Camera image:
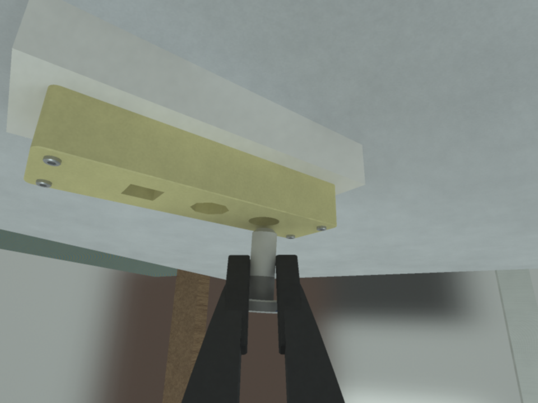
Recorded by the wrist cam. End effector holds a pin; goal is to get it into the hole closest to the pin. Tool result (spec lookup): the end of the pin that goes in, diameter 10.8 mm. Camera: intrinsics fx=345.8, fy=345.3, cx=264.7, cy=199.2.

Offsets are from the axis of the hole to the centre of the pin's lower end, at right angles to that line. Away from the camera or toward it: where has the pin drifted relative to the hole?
Away from it

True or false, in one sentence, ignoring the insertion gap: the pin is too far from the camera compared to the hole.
True, it is too far from the camera.
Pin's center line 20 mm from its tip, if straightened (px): (263, 276)
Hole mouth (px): (264, 221)

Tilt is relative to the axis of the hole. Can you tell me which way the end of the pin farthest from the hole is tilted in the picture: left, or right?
Left

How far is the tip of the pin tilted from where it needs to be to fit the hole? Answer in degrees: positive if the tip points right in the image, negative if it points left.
+2°
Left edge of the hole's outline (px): (248, 221)

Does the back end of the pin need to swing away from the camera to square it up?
No

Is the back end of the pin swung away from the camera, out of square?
Yes
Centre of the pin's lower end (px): (264, 229)
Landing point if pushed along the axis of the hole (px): (265, 225)
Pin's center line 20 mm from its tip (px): (262, 276)
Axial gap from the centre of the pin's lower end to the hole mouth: 1.9 mm
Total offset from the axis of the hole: 5.8 mm
